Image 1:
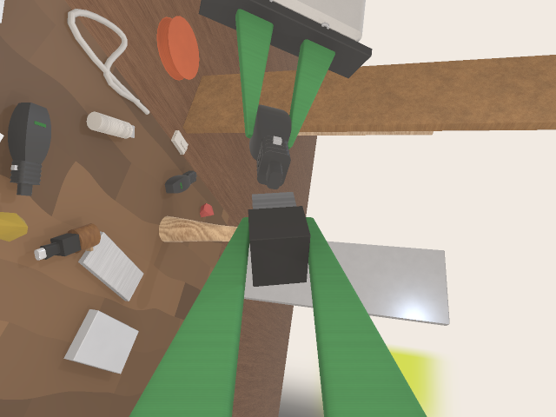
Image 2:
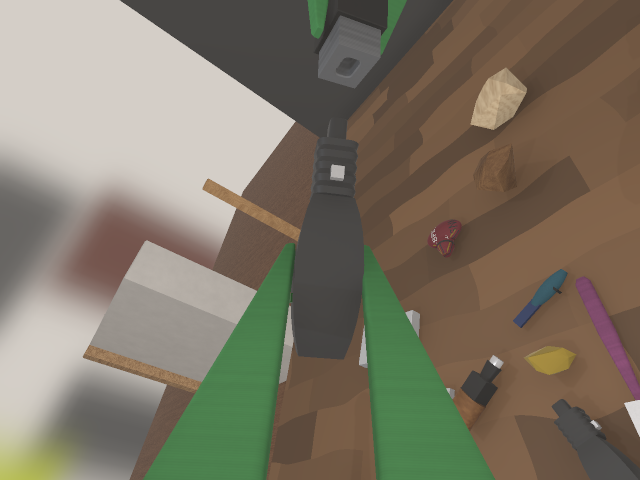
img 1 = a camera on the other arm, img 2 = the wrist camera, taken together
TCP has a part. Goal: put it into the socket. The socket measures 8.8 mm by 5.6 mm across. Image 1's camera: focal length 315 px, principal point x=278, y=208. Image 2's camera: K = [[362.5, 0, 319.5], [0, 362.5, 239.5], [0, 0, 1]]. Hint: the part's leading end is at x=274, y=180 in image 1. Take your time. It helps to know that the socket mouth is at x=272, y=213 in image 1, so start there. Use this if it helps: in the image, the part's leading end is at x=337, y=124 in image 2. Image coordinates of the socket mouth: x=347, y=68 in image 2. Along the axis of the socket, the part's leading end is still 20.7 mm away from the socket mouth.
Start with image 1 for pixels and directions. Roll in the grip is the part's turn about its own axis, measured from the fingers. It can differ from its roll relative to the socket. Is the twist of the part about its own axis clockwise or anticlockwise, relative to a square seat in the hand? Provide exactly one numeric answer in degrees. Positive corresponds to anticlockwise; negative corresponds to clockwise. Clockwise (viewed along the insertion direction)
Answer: -8

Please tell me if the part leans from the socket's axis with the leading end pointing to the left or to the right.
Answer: left

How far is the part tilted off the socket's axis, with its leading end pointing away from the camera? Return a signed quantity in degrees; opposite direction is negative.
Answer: 0

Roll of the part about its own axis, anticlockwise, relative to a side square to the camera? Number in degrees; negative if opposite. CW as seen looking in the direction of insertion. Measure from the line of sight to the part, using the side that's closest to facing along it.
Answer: 20

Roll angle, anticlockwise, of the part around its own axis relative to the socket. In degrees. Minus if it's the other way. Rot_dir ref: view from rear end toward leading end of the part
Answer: 15
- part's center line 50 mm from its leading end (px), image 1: x=269, y=130
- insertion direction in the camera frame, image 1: [0.11, 0.61, -0.79]
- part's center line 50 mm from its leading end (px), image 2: x=324, y=286
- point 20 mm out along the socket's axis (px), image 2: x=345, y=124
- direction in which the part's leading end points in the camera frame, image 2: [0.08, -0.97, 0.21]
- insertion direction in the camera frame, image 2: [0.05, -0.98, 0.19]
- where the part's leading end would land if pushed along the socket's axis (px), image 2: x=339, y=65
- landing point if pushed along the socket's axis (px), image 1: x=280, y=212
